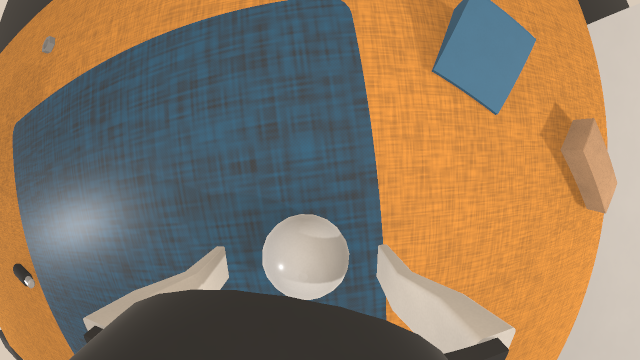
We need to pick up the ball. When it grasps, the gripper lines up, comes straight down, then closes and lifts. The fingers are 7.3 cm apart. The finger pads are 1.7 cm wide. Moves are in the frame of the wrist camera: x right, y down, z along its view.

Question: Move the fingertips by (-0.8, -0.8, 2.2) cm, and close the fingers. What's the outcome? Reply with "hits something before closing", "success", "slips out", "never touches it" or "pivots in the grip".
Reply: success
